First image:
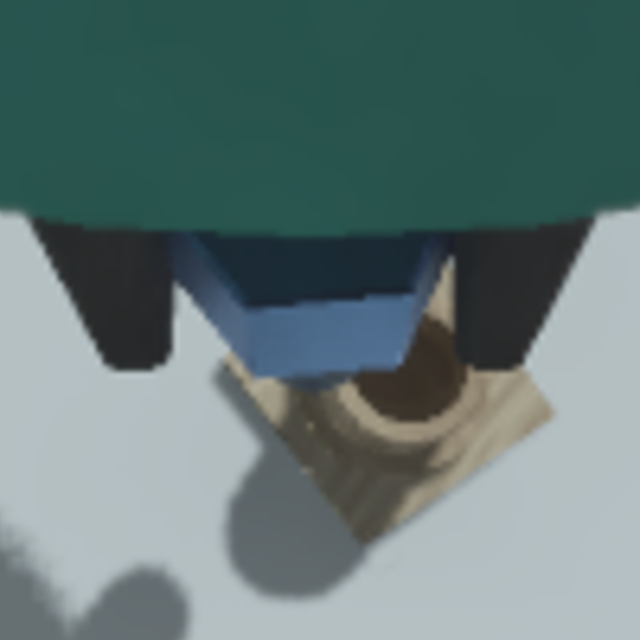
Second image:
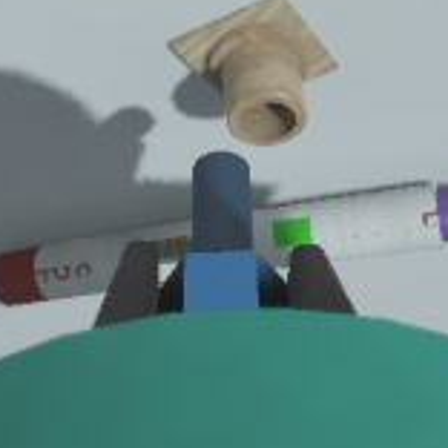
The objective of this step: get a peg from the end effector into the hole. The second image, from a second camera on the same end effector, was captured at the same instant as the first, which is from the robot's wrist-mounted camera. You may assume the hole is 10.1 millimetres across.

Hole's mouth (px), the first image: [409, 367]
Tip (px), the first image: [313, 337]
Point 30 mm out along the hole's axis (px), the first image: [452, 325]
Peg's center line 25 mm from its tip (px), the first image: [312, 253]
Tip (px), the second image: [221, 171]
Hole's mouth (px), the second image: [267, 122]
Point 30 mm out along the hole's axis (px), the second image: [285, 269]
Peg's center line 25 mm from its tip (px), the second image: [223, 294]
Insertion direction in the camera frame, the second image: [-0.04, -0.88, 0.47]
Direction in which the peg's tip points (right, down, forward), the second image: [0.01, -0.82, 0.57]
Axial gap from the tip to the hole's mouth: 11.7 mm
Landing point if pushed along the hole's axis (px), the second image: [216, 118]
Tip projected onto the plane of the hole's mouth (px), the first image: [306, 352]
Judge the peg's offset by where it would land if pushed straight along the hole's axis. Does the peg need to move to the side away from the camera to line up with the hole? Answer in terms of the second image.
Yes
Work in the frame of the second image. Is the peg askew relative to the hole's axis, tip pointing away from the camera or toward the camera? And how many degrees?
Away, 7°
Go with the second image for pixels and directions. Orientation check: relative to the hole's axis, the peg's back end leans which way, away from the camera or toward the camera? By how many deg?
Toward, 7°
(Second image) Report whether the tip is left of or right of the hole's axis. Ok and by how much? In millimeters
Left, 8.6 mm
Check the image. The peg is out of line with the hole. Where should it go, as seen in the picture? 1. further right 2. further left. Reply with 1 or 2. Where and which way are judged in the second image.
1
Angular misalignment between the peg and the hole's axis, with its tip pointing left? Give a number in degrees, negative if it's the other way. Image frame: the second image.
-2
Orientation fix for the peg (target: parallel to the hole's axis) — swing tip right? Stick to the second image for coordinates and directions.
No
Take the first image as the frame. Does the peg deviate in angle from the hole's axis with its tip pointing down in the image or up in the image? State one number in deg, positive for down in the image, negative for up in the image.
7
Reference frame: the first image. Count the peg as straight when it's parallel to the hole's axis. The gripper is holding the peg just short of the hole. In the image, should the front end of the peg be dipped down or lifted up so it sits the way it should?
up
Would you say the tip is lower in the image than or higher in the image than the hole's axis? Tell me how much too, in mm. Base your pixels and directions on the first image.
Higher, 1.1 mm
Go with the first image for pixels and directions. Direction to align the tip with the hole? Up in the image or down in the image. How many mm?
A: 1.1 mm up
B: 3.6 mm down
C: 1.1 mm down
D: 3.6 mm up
C
